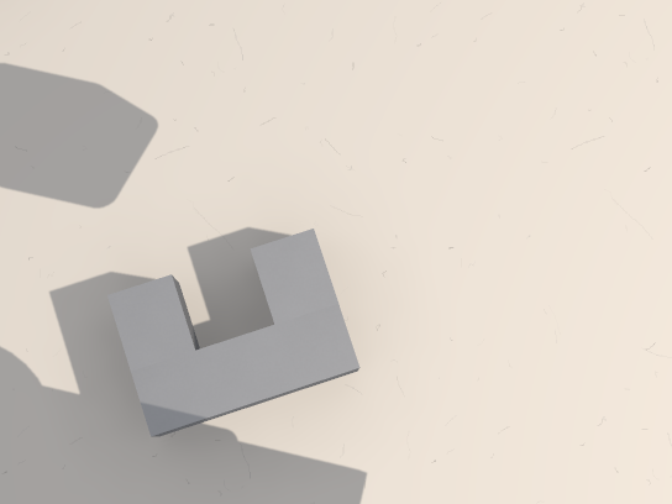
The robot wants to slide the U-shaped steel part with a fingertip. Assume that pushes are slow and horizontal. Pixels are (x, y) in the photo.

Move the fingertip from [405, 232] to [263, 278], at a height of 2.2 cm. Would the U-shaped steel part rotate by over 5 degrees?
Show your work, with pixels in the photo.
In the photo, it goes mostly left.
The center of mass is at [238, 342].
The push's line passes above the center of mass.
Pushing left, above the center of mass, turns it counterclockwise.
Answer: Yes.
